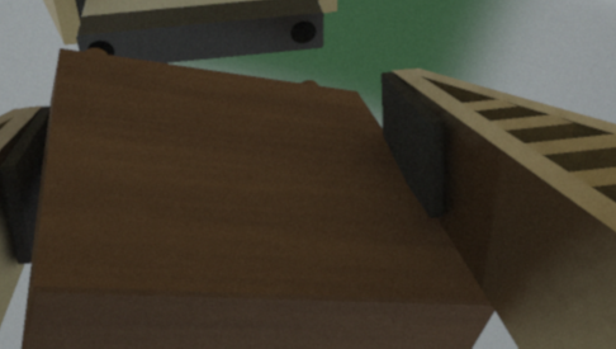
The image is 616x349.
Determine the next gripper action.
Tilt the gripped block's rear end 6.7 deg to the left and 3.7 deg away from the viewer, pivoting on its leading end. Roll it 19.8 deg anticlockwise, as seen from its rear end. Then slide it straight in.
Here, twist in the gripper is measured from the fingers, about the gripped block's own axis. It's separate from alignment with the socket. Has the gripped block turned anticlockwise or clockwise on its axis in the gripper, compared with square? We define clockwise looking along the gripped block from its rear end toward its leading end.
Clockwise
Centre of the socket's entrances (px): [203, 42]
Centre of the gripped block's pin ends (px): [206, 75]
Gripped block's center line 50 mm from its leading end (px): [265, 273]
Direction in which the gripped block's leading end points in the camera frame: [-0.21, -0.46, 0.86]
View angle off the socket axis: 31.5 deg
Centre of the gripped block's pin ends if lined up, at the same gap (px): [205, 75]
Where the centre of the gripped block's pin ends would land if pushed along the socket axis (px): [204, 42]
